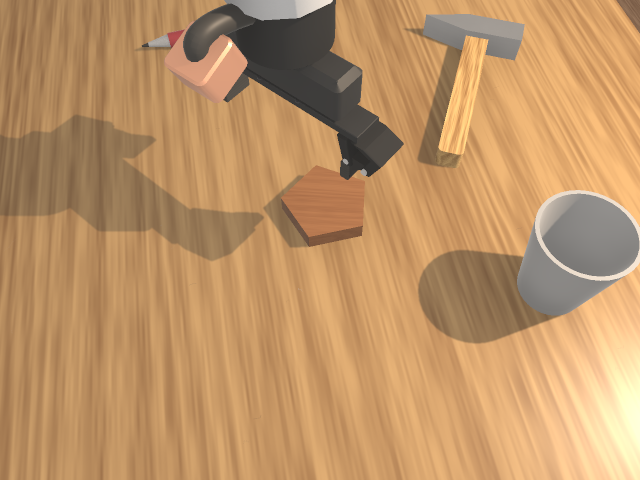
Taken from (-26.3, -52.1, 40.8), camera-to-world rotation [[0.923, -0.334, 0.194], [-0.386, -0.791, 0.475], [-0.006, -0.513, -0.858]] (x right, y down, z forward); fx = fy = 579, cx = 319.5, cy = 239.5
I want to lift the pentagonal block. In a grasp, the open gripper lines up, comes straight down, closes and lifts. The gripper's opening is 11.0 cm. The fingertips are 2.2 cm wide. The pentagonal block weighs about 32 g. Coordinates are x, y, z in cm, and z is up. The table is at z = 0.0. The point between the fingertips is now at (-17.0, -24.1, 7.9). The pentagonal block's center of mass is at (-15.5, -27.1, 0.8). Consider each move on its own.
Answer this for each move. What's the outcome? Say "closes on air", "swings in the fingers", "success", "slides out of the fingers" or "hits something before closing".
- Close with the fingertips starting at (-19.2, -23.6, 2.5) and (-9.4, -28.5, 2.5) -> closes on air
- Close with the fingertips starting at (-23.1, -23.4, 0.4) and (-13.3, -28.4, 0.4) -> hits something before closing
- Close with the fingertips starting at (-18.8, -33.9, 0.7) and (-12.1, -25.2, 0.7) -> success
